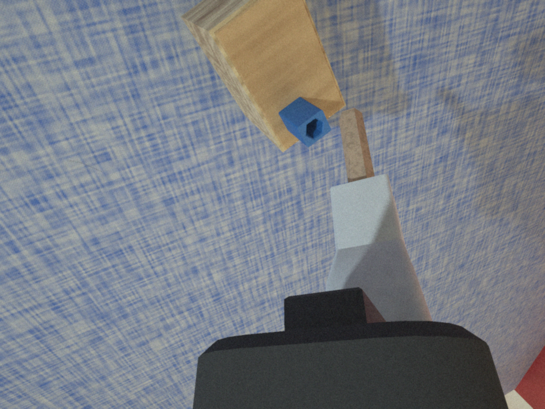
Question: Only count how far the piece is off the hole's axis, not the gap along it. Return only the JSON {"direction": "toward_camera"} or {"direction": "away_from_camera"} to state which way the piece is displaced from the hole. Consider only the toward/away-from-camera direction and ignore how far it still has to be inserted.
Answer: {"direction": "toward_camera"}
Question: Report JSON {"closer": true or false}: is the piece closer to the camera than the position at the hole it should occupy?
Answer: {"closer": true}
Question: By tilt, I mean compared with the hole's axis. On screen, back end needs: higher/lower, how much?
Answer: Higher, 32°
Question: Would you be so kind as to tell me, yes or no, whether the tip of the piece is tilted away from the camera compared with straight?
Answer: Yes
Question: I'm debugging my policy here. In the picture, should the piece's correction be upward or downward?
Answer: Downward
